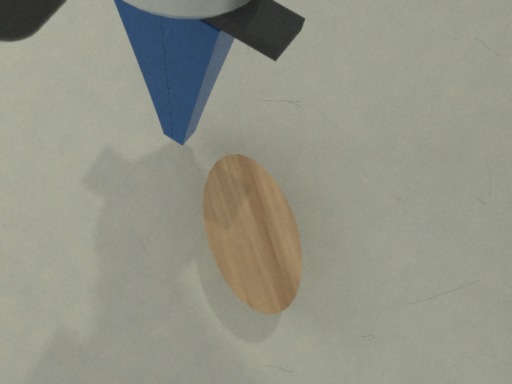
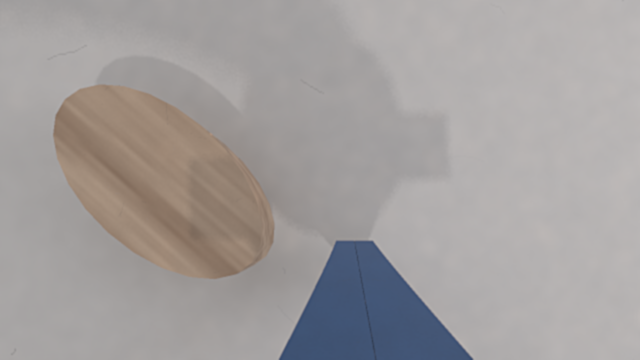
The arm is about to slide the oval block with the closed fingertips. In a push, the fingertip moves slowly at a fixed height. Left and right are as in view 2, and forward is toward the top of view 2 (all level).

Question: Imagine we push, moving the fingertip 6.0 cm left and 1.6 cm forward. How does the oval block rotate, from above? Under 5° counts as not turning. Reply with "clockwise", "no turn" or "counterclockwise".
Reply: clockwise
